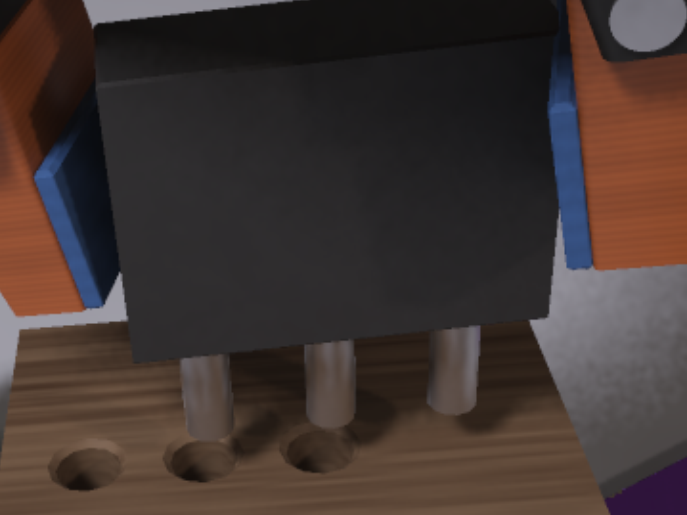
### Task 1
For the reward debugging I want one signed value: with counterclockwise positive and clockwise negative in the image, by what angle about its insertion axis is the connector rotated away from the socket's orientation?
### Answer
3°
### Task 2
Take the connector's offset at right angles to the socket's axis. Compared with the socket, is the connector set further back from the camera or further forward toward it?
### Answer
Further forward
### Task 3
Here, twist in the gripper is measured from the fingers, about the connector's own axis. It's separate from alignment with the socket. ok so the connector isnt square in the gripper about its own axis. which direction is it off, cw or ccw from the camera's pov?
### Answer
ccw
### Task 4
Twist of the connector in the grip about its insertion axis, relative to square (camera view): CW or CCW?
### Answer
CCW
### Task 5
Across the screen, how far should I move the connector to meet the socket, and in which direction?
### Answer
13 mm to the left
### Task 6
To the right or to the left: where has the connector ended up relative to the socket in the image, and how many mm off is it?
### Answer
To the right, 13 mm
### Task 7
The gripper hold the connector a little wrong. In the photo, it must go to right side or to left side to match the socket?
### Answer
Left side
